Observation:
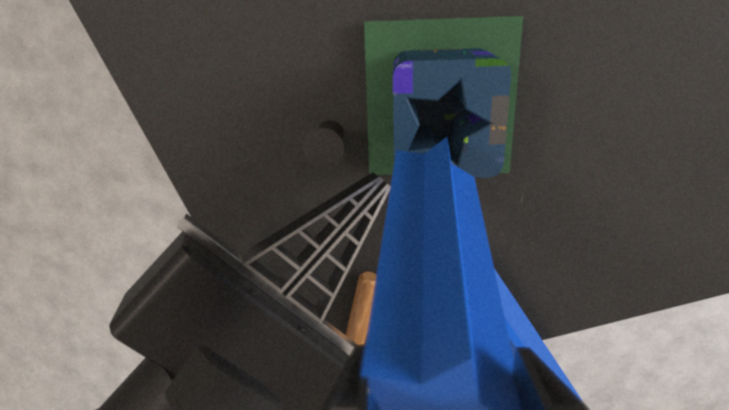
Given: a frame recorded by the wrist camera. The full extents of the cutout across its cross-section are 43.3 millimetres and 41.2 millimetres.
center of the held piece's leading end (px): [430, 175]
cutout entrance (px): [444, 125]
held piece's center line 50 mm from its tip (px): [431, 226]
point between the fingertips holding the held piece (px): [440, 370]
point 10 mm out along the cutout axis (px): [446, 130]
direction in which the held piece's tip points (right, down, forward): [0.12, -0.46, 0.88]
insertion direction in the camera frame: [0.06, -0.39, 0.92]
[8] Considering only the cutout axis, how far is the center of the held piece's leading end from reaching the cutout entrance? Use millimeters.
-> Unclear when looking along the axis: roughly 7 to 32 mm. A side view would settle it.
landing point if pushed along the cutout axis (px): [428, 164]
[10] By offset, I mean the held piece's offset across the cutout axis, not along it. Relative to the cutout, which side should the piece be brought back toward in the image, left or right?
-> Right
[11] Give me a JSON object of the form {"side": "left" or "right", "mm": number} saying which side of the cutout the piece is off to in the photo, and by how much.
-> {"side": "left", "mm": 13.3}
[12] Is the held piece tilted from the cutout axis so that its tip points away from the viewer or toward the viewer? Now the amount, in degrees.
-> toward, 3°
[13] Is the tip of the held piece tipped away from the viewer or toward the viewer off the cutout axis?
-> toward
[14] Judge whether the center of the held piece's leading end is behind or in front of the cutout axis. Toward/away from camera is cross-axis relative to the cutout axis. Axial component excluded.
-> behind
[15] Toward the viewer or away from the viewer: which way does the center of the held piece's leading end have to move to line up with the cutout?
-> toward
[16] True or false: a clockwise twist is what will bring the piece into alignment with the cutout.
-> False
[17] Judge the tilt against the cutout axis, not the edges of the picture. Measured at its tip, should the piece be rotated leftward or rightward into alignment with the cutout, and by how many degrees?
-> Leftward, 4°
